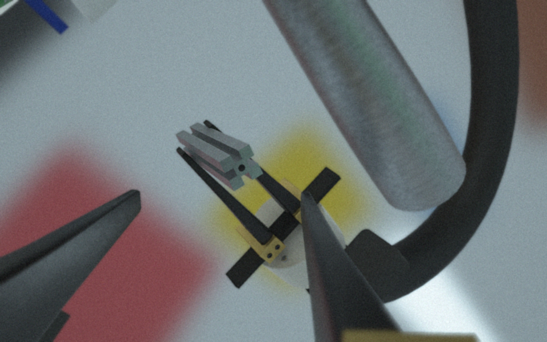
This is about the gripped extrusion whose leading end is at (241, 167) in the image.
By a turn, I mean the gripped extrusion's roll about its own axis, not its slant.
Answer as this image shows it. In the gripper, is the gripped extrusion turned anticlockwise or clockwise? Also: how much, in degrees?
18 degrees clockwise
